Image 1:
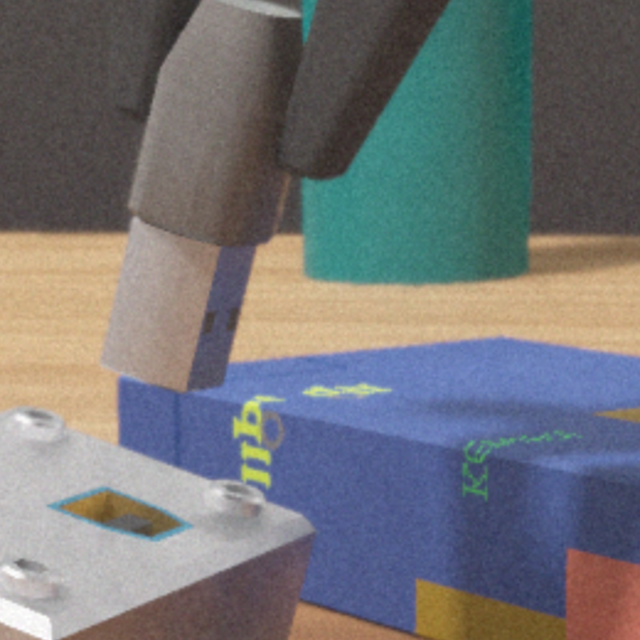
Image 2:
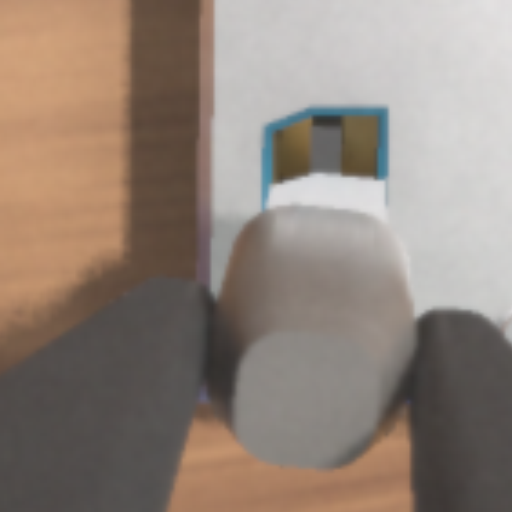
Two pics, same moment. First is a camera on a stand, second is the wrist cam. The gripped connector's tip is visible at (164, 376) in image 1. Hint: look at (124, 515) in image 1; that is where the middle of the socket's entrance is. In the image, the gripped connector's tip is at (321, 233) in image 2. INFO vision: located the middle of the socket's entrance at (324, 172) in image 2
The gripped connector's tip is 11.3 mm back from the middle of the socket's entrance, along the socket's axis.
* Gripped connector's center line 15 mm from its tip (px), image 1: (209, 189)
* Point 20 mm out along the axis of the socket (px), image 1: (184, 270)
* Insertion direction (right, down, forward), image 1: [-0.21, 0.92, 0.33]
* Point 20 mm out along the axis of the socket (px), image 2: (316, 249)
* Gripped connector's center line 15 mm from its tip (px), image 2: (315, 305)
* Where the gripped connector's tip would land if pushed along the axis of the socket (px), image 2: (325, 191)
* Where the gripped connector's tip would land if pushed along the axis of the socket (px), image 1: (132, 511)
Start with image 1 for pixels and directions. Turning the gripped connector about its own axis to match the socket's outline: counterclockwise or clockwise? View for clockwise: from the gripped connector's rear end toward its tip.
Counterclockwise
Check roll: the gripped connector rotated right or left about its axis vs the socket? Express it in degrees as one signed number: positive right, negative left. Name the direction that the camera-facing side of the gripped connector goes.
-6
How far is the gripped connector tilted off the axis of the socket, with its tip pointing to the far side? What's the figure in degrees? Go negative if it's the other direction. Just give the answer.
0
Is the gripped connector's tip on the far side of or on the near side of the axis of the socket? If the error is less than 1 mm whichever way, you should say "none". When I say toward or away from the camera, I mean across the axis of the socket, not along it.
Far side
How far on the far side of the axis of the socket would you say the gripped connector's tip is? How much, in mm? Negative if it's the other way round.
1
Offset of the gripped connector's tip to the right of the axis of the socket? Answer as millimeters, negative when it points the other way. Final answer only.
0
